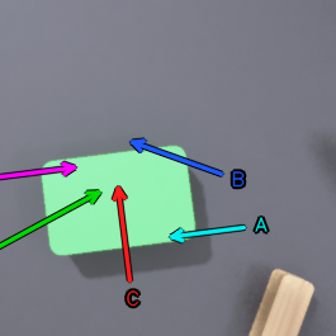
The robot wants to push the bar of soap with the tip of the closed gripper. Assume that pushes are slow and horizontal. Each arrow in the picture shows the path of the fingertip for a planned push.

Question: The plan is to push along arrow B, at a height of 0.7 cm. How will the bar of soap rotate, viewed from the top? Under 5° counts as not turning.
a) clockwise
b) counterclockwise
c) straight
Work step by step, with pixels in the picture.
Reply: The push goes from [221, 174] to [132, 142].
In the picture, it goes mostly left.
The center of mass is at [118, 199].
The push's line passes above the center of mass.
Pushing left, above the center of mass, turns it counterclockwise.
Answer: b
